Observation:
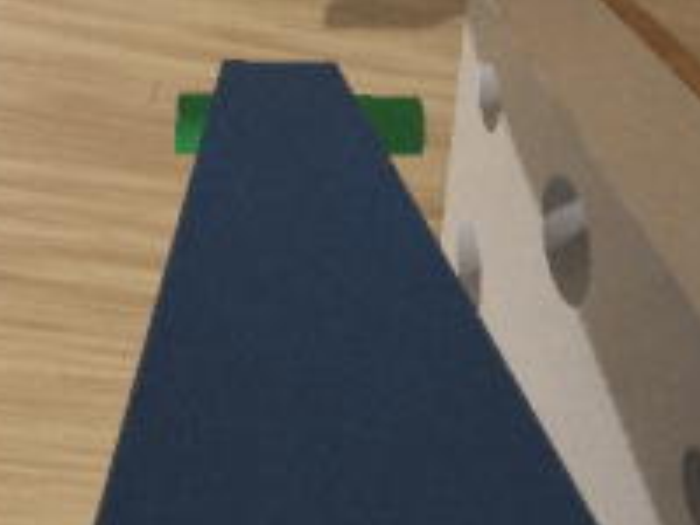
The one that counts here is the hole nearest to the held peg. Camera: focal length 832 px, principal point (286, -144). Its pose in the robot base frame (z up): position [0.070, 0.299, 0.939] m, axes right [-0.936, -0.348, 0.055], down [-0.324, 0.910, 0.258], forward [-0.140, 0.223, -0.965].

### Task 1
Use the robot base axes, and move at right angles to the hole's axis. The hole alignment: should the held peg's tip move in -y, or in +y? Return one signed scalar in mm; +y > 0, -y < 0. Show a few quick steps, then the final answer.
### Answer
Move down in the image ≈ -4.2 mm, along [-0.26, 0.81, 0.53]
Move away from the camera ≈ 3.7 mm, along [-0.16, 0.50, -0.85]
y: -4.2 × 0.81 + 3.7 × 0.5 = -1.6 mm
So: -1.6
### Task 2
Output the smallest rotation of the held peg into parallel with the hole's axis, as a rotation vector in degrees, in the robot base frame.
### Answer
[0, 0, 0]
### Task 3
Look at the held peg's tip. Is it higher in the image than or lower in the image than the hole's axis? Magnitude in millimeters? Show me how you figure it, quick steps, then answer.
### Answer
Leading end at (418, 125), hole at (489, 97)
Gap along the axis ≈ 12.0 mm
Pushed straight in, it lands at (498, 126)
Its miss has a component of 28.7 px down in the image
Scale that way ≈ 6.91 px/mm
Offset = 28.7 / 6.91 = 4.2 mm
So: 4.2 mm lower
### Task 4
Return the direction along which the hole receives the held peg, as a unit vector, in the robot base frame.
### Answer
[-0.95, -0.31, 0.00]
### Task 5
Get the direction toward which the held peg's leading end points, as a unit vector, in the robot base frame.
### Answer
[-0.95, -0.30, 0.00]
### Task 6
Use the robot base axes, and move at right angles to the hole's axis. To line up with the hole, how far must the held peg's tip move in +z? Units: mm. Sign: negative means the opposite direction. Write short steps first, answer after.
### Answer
Move down in the image ≈ -4.2 mm, along [-0.26, 0.81, 0.53]
Move away from the camera ≈ 3.7 mm, along [-0.16, 0.50, -0.85]
z: -4.2 × 0.53 + 3.7 × -0.85 = -5.4 mm
So: -5.4
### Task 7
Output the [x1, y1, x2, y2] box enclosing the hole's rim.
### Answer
[479, 63, 499, 132]
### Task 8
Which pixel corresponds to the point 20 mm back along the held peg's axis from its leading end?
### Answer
(283, 124)
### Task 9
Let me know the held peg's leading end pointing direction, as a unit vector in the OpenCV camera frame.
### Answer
[1.00, 0.03, 0.06]
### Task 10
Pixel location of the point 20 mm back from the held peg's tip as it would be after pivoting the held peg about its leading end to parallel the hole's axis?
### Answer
(283, 124)
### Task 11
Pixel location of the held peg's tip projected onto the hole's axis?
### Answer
(412, 96)
